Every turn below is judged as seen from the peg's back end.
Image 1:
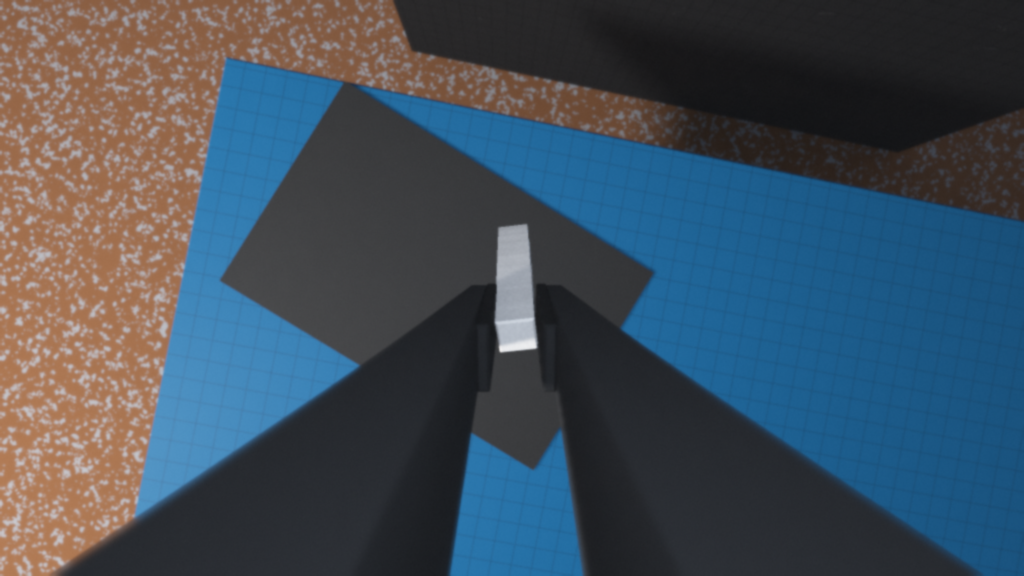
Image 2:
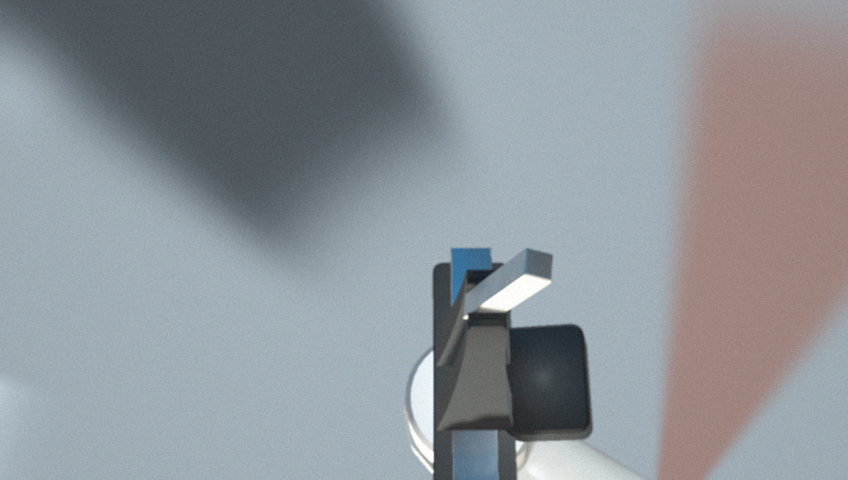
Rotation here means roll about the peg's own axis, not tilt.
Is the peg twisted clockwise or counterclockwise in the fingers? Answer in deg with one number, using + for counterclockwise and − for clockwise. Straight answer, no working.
7
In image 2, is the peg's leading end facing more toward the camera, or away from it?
toward
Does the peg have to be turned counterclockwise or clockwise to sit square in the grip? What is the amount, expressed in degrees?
7° clockwise
